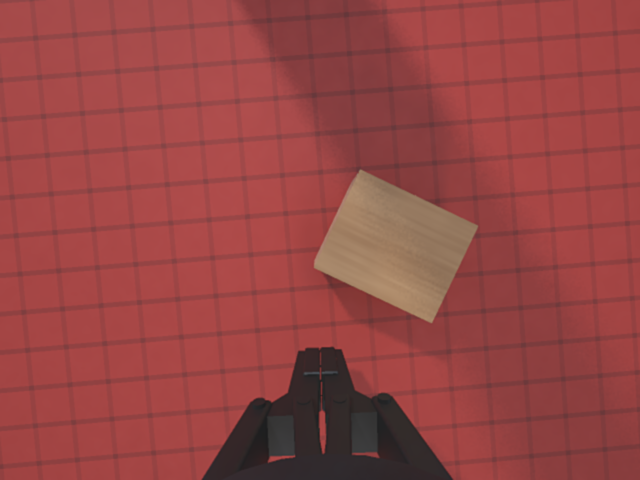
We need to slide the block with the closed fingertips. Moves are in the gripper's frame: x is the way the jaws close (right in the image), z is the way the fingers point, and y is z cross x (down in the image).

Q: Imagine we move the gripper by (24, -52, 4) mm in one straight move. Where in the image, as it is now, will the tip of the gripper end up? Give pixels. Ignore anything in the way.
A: (366, 254)

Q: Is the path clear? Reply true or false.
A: false

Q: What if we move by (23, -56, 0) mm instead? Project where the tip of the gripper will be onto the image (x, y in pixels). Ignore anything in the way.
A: (365, 247)

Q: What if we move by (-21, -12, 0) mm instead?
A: (275, 342)

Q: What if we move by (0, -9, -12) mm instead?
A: (320, 356)

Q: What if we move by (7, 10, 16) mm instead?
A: (333, 366)
